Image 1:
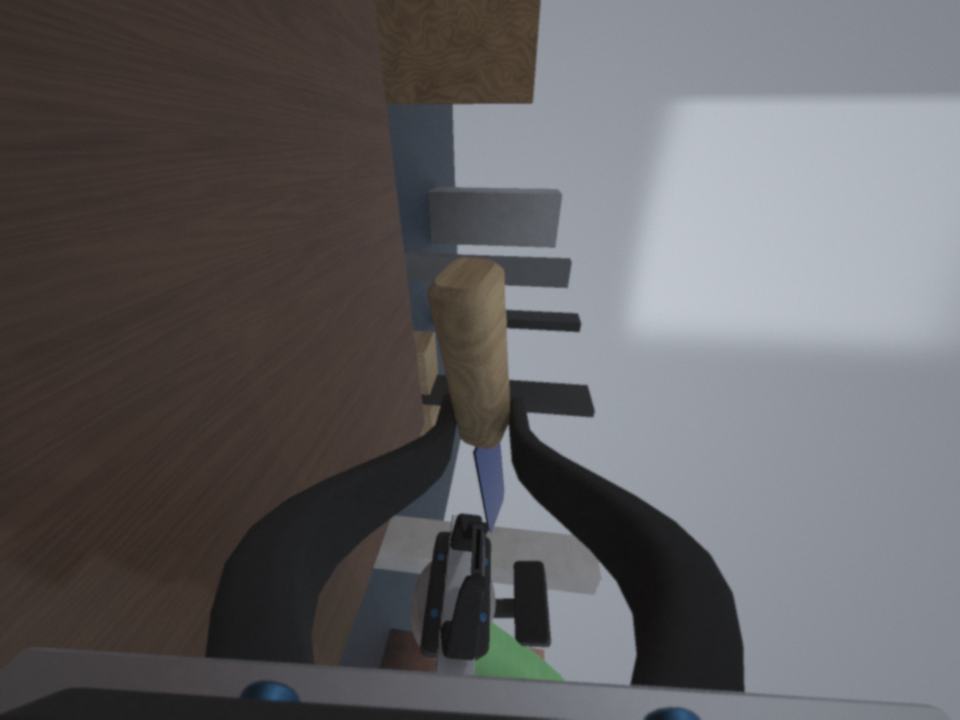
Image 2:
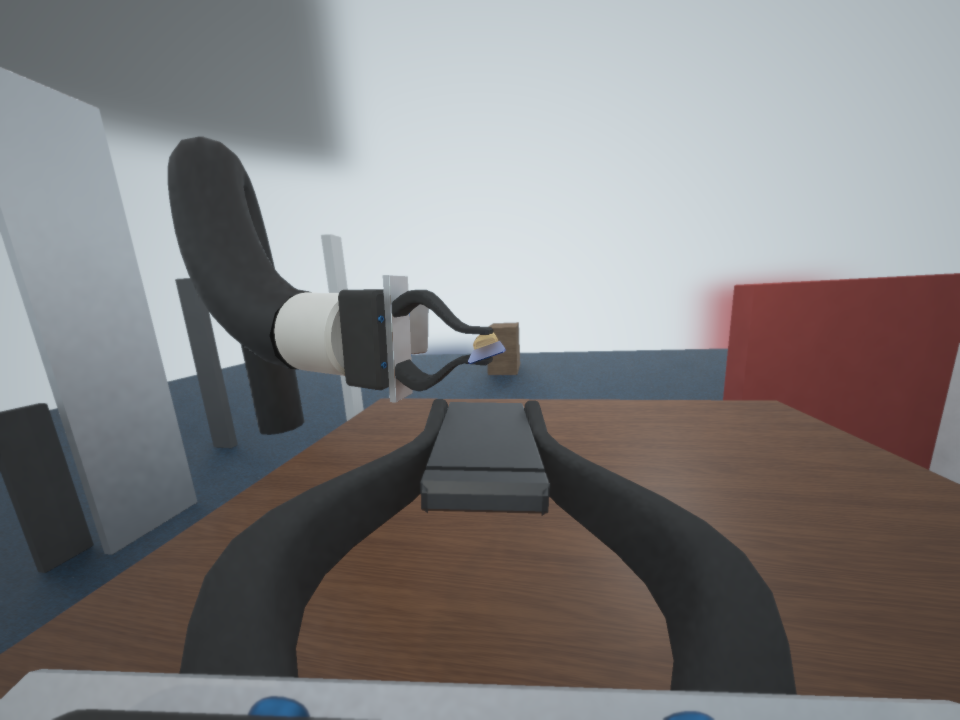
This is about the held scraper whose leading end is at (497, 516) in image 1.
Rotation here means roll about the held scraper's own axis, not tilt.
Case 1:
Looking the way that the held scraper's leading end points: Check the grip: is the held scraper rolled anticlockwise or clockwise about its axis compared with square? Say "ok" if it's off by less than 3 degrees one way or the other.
Clockwise

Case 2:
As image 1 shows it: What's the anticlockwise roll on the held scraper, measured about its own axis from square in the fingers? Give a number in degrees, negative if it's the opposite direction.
-20.4

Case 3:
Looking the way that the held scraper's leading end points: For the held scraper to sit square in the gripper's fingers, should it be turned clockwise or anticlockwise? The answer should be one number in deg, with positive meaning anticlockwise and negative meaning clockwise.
20.4
